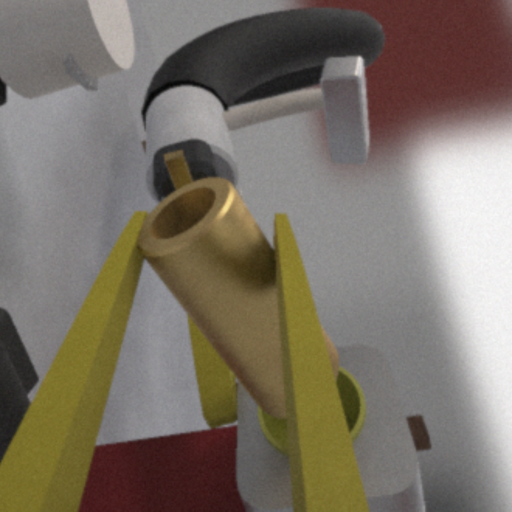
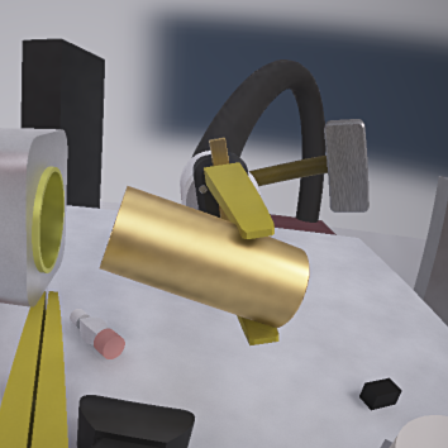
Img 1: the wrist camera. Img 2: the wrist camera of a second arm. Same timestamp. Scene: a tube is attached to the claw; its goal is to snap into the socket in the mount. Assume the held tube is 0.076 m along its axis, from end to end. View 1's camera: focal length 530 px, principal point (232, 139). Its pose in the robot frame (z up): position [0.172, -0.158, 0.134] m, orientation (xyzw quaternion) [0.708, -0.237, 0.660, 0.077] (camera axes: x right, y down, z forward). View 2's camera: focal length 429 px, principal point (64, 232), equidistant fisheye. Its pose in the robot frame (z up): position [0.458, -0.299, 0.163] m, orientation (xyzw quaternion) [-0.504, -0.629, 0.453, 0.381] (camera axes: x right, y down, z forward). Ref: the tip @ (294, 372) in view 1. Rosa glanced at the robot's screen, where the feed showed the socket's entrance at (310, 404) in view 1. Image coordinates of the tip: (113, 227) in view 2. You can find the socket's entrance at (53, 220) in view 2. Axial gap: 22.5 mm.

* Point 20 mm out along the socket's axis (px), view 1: (300, 366)
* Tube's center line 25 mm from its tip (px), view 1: (261, 325)
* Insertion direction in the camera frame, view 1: [0.23, 0.88, 0.41]
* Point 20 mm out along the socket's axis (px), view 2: (105, 224)
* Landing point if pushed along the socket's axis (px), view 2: (55, 222)
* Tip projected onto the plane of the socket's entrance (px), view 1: (306, 415)

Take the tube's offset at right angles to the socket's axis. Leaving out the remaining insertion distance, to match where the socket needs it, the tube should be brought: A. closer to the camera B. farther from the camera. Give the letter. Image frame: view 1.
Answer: B

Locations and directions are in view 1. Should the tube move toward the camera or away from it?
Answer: away

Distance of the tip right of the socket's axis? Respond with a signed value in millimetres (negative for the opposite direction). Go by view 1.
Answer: -2

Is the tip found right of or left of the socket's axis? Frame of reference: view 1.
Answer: Left

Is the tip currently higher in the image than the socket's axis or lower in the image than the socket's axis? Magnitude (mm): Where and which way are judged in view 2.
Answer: 1 mm lower
